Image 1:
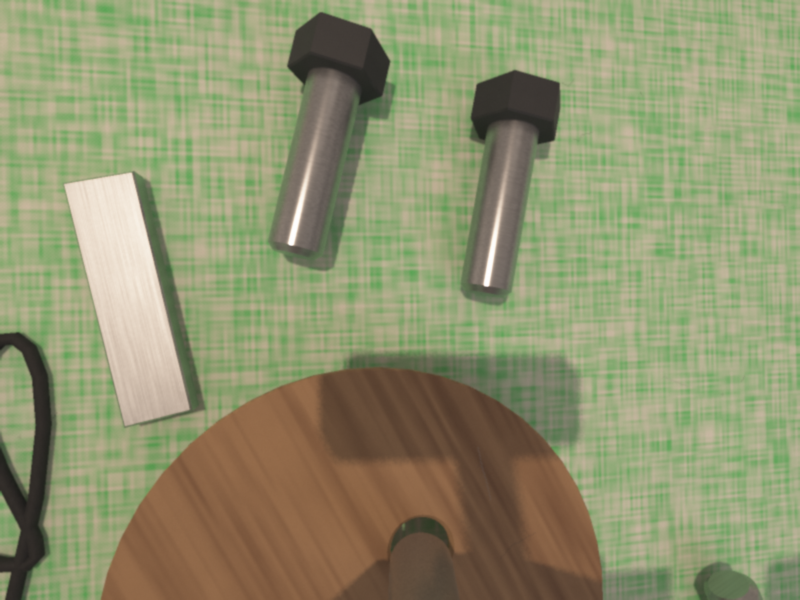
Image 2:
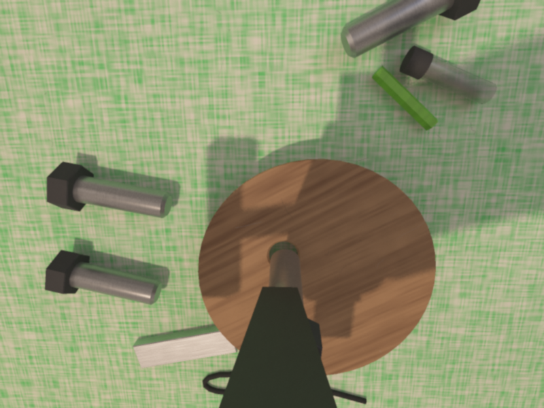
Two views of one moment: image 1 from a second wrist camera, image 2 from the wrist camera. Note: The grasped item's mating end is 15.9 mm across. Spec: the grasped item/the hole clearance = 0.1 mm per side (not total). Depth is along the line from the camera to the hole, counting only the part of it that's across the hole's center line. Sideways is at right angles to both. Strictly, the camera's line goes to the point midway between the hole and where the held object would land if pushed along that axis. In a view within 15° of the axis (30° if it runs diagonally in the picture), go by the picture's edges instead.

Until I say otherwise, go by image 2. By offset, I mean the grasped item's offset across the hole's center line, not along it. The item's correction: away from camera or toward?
Toward the camera.
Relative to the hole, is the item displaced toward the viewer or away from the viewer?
Away from the viewer
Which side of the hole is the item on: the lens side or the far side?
the far side
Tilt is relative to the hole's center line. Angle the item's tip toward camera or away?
away
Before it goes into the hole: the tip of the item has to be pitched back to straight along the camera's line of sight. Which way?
Away from the lens
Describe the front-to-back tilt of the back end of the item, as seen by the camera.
Leaning away from the camera
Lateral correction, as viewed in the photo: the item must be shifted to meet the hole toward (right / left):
Left
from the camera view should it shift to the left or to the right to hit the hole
to the left
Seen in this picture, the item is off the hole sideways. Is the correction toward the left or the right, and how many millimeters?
Toward the left, 1 mm
